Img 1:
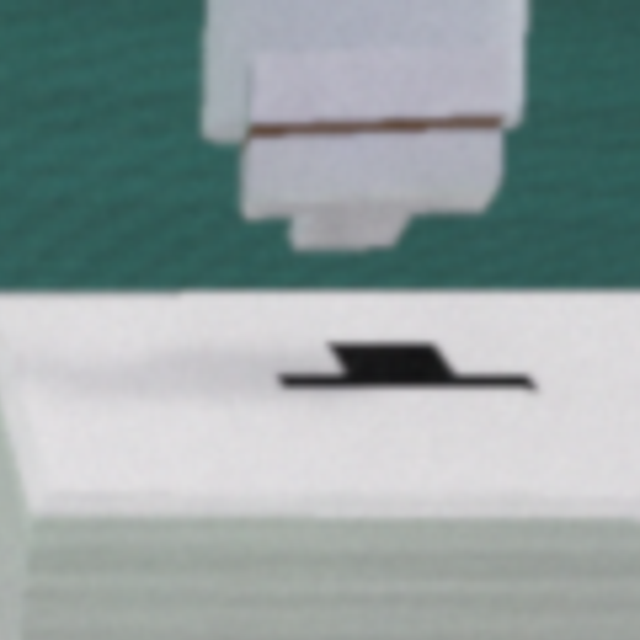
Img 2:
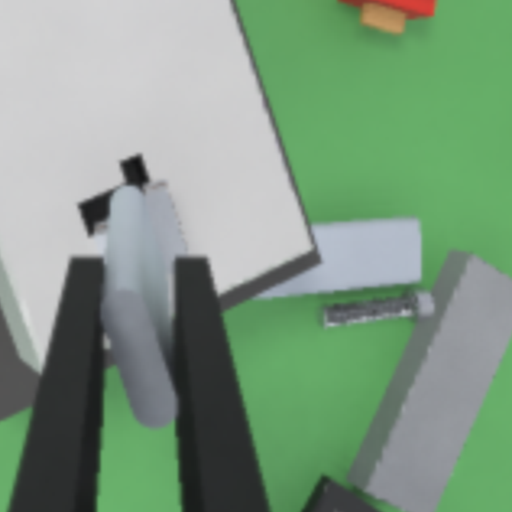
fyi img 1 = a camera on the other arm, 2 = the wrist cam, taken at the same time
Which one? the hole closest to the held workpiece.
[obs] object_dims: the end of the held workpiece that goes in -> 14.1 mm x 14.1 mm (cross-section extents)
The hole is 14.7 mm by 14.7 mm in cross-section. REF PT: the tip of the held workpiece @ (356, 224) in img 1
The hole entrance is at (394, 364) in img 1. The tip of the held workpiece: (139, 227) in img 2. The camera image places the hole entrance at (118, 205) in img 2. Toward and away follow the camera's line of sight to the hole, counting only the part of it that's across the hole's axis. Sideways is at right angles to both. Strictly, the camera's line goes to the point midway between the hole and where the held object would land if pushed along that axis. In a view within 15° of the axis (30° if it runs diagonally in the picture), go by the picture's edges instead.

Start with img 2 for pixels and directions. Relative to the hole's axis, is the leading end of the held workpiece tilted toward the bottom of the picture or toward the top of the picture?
up

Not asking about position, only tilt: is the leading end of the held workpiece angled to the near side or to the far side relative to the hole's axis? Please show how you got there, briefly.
Leading end at (139, 227)
50 mm back along its center line: (139, 328)
If it were straight, that would be at (272, 265)
The difference has a component of 101.2 px to the near side
At about 6.83 px/mm, that's 101.2 / 6.83 = 14.8 mm
Its tail end leans asin(14.8 / 50) = 17° that way, so its leading end points to the far side
Answer: far side
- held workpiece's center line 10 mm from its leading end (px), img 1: (362, 61)
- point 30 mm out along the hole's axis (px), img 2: (183, 221)
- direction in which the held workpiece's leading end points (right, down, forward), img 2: [0.00, -0.15, 0.99]
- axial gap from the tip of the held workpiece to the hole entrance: 8.6 mm
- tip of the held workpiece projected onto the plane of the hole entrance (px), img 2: (122, 222)
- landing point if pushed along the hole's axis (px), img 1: (340, 363)

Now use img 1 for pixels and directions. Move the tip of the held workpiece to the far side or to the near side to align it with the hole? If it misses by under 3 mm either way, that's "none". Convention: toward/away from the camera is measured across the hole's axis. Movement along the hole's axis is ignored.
none

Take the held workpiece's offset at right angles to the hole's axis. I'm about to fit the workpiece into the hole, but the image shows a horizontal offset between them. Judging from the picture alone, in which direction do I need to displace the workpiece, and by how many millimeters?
Right, 3.2 mm.
